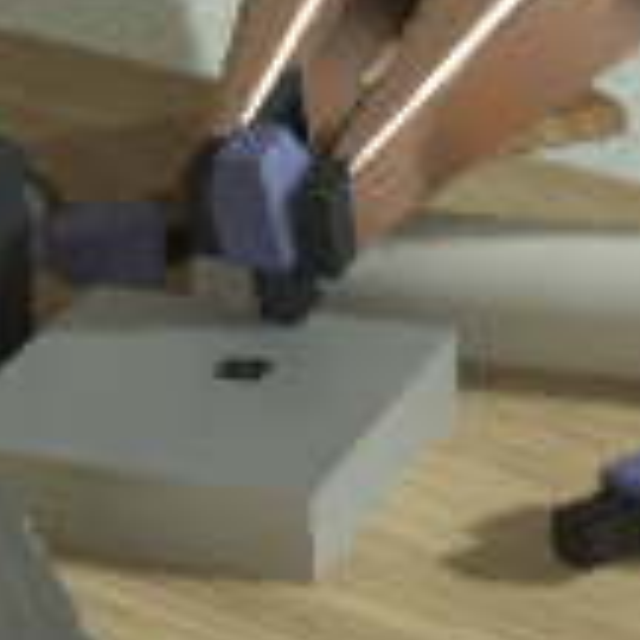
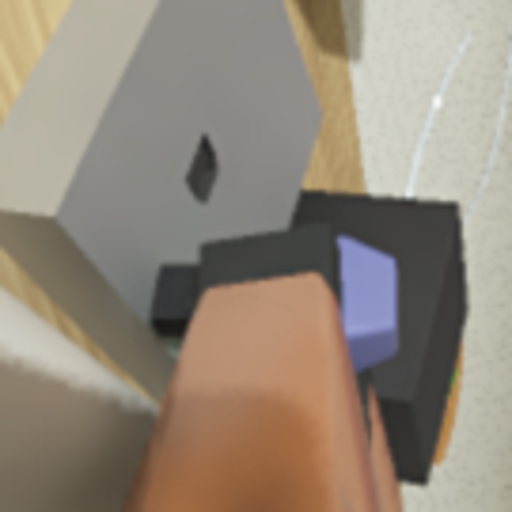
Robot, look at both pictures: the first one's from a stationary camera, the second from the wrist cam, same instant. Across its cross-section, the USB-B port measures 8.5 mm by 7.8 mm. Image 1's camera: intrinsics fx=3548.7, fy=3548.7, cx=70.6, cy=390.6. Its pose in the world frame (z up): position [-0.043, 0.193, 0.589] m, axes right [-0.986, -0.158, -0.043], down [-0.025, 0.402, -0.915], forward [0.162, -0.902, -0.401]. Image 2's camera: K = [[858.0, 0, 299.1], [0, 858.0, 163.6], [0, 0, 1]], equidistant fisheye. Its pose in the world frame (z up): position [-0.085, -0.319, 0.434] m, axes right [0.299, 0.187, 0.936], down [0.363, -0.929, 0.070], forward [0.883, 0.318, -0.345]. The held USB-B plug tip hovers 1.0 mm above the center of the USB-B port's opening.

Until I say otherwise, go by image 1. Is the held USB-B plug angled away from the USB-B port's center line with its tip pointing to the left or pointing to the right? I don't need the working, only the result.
Right

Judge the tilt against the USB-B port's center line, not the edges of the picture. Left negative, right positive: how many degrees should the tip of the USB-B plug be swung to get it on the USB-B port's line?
-11°

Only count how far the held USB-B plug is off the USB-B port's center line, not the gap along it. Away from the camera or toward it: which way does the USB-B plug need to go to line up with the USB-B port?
toward

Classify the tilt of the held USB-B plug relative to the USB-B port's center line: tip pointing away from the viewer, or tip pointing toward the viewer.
Away

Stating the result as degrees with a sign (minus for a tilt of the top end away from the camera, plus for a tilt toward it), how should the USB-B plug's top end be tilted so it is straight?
-8°

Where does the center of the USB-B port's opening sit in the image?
(240, 369)

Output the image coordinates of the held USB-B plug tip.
(290, 311)

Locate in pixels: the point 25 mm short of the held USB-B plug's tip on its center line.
(257, 169)

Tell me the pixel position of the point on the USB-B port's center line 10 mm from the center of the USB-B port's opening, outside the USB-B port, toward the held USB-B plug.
(239, 306)

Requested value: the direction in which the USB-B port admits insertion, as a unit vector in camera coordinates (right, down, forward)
[0.04, 0.92, 0.40]

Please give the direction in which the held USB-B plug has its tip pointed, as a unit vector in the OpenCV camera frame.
[0.23, 0.83, 0.51]

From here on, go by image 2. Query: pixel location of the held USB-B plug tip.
(160, 305)

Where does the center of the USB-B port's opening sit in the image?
(203, 171)

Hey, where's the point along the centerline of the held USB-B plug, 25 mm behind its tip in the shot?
(356, 307)

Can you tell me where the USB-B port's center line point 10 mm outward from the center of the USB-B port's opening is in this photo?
(270, 177)

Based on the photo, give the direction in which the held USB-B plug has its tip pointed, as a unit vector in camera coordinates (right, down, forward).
[-0.99, 0.02, 0.14]

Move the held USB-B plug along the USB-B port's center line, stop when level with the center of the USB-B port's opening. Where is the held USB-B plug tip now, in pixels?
(153, 304)

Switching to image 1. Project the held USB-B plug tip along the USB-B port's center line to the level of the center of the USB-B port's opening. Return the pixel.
(290, 317)

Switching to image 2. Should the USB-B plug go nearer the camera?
No

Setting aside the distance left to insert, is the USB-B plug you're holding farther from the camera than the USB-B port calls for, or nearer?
Nearer
